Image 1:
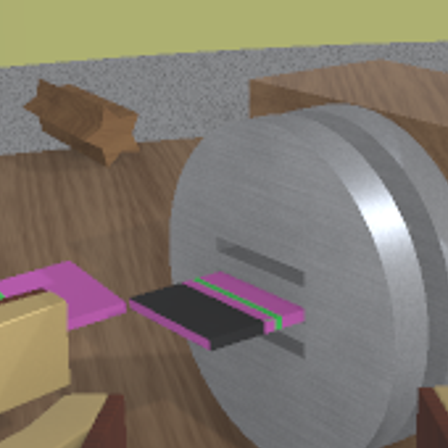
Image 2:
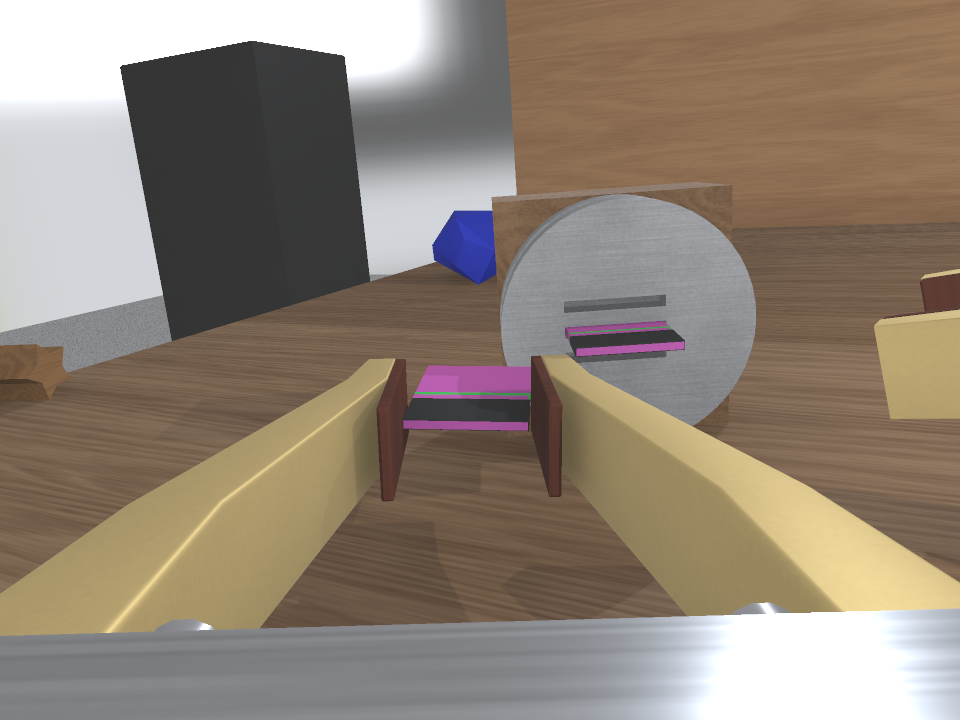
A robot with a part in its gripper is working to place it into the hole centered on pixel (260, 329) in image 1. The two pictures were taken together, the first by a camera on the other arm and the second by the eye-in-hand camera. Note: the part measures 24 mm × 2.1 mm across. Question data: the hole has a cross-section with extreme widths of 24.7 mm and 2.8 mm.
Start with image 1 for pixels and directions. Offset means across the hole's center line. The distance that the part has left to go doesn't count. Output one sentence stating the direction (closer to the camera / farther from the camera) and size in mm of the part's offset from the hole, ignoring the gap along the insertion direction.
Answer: The part is 29.2 mm farther from the camera.
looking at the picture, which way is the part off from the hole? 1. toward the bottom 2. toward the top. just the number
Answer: 2
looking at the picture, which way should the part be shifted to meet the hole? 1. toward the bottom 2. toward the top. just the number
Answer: 1
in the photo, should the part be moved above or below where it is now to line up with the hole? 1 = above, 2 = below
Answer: 2
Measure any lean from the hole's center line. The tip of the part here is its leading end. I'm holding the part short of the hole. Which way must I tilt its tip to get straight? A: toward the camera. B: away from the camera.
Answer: B
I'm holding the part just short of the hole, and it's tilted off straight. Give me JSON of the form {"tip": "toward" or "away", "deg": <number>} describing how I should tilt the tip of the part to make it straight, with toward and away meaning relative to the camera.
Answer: {"tip": "away", "deg": 5}
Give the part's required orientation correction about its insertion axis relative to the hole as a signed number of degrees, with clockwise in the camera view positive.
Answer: -3°
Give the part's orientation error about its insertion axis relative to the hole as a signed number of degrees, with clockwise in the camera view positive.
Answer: 3°
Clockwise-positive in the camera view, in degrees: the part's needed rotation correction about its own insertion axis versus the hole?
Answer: -3°
